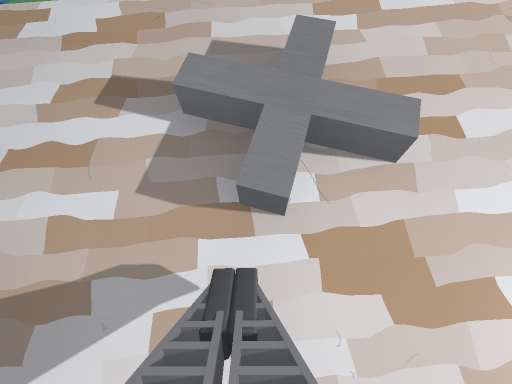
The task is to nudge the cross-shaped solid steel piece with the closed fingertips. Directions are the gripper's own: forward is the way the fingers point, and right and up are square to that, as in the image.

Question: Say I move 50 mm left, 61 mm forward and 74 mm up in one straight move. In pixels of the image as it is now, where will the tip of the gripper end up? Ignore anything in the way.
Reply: [134, 74]

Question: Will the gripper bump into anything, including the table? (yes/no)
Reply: no

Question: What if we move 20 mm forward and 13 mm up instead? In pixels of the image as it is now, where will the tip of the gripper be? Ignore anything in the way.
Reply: [238, 225]
